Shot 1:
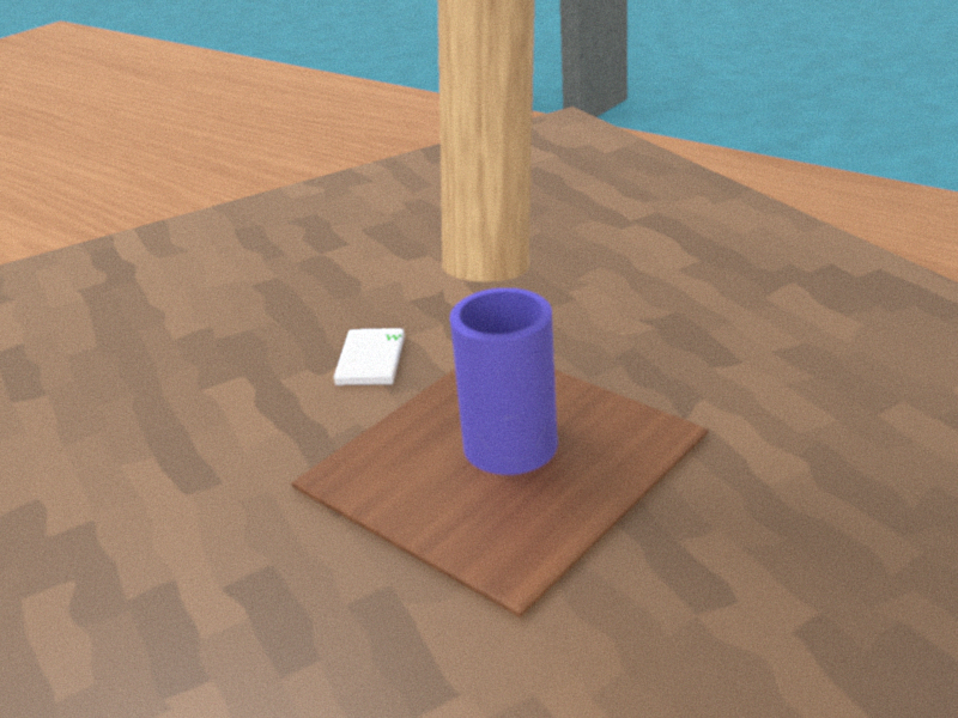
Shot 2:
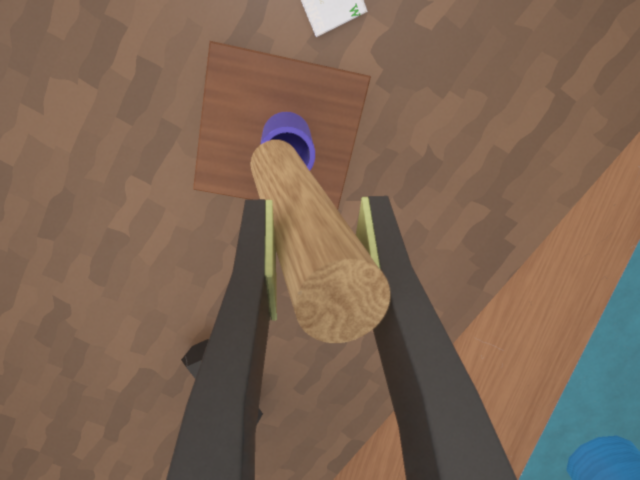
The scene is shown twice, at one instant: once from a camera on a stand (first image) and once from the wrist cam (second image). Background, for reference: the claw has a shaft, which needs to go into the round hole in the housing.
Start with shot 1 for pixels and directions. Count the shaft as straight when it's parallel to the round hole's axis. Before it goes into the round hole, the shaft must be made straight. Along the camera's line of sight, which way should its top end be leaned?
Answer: Toward the camera
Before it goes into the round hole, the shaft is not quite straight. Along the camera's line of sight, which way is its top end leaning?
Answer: Away from the camera
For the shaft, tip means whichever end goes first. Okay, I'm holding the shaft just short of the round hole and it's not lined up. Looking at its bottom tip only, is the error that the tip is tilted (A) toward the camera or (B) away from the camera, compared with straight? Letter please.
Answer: A
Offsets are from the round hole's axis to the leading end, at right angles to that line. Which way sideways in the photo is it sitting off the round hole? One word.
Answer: left
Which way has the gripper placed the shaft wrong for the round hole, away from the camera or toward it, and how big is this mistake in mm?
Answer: Toward the camera, 4 mm.
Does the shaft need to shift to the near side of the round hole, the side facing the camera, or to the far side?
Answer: far
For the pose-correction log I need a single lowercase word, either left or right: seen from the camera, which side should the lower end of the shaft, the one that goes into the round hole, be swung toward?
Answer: right
